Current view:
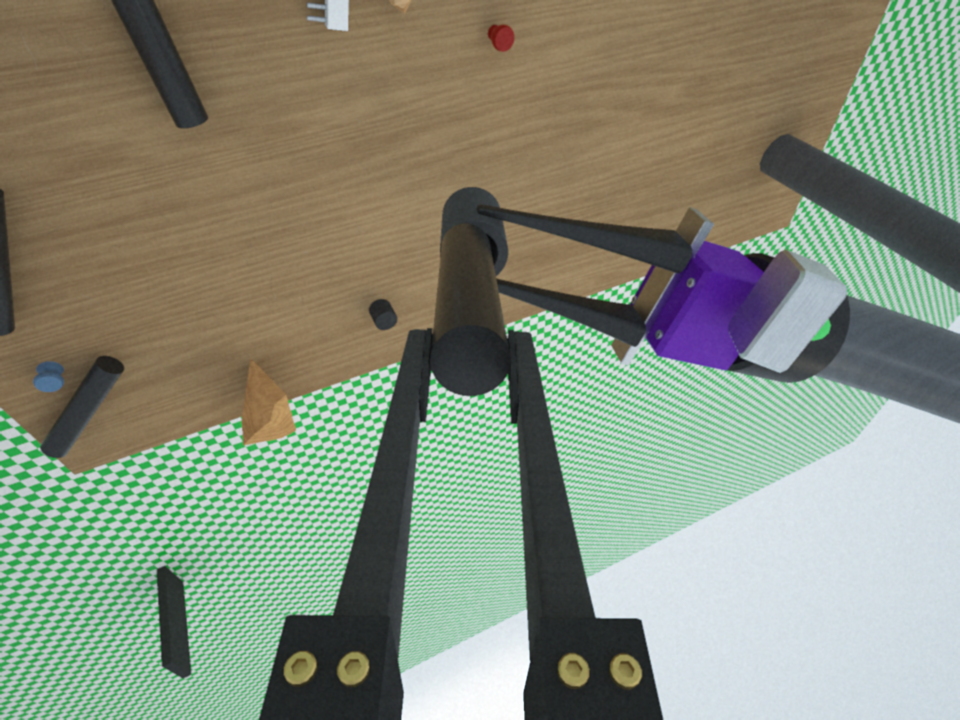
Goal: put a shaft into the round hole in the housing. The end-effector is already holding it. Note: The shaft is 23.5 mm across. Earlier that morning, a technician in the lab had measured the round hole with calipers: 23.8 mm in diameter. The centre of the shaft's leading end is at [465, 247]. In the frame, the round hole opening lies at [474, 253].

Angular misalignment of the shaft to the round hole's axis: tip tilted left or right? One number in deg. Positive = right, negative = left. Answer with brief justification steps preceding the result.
Tip at [465, 247]
50 mm back along its center line: [467, 282]
If it were straight, that would be at [467, 296]
The difference has a component of 0.7 px right
At about 2.48 px/mm, that's 0.7 / 2.48 = 0.3 mm
Its back end leans asin(0.3 / 50) = 0° that way
Final answer: 0
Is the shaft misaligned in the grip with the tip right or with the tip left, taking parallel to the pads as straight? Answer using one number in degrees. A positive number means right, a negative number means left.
-2
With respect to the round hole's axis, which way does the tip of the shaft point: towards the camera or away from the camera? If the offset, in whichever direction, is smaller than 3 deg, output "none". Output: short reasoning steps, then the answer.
If it were straight, the shaft would be seen about 23° from end-on
It's seen about 16° from end-on
Its back end leans 23 - 16 = 7° towards the camera, so its tip points away from the camera
Final answer: Away
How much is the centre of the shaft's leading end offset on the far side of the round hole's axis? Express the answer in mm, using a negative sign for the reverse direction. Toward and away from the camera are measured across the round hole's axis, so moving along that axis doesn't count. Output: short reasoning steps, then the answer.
Tip at [465, 247], round hole at [474, 253]
Gap along the axis ≈ 2.7 mm
Pushed straight in, it lands at [465, 245]
Its miss has a component of 8.7 px towards the camera
Scale that way ≈ 1.92 px/mm
Offset = 8.7 / 1.92 = 4.5 mm
Final answer: -4.5
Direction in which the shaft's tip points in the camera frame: [-0.04, -0.46, 0.88]
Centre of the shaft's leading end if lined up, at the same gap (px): [474, 256]
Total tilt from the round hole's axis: 7 deg
